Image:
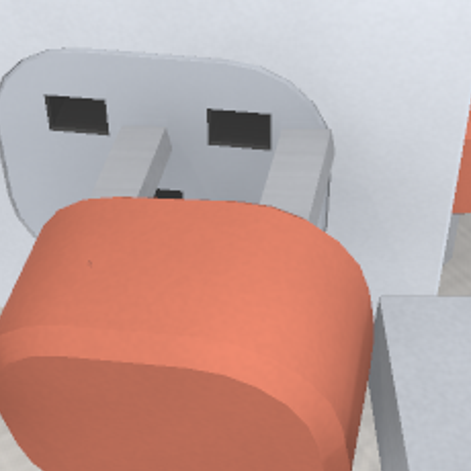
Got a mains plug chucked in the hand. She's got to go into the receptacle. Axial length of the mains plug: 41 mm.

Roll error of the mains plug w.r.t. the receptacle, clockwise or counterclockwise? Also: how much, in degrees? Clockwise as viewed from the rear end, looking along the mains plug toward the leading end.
9° counterclockwise
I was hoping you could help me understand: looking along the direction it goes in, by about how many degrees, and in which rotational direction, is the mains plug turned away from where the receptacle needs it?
9° counterclockwise
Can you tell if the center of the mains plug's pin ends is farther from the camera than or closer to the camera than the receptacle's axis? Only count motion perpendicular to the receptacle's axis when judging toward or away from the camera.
closer
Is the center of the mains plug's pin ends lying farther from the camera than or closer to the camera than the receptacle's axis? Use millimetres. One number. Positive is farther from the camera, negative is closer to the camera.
-2.5
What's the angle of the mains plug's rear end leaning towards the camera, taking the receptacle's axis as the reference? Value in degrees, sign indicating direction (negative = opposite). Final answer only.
-5
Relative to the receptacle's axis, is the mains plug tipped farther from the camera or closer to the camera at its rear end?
farther
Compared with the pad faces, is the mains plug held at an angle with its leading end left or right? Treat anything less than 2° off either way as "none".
right
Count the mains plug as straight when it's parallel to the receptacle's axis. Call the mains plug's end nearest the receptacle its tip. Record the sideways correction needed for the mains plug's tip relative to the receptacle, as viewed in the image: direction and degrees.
Left, 3°
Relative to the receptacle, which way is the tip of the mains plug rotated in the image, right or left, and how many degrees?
Right, 3 degrees
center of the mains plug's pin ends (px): (239, 188)
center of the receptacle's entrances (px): (161, 176)
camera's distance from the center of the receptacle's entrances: 15.1 cm
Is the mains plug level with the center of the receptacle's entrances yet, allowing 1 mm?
yes
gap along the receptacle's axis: 0.9 mm
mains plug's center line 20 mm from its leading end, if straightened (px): (214, 296)
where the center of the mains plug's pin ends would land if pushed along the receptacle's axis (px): (240, 184)
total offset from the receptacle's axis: 11.1 mm
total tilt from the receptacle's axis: 6°
